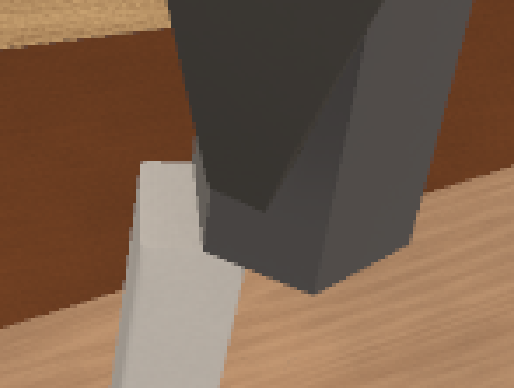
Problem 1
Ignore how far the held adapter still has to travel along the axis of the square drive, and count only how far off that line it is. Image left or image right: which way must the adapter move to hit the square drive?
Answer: Image left
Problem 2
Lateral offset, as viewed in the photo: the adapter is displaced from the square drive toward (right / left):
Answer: Right
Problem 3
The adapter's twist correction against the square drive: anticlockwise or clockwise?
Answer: The twist correction is clockwise.
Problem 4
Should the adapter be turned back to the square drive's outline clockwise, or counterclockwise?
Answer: clockwise
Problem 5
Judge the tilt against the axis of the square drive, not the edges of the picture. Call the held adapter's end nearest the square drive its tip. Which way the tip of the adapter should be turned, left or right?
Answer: It should be turned to the left.
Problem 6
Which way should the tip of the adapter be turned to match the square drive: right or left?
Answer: Left
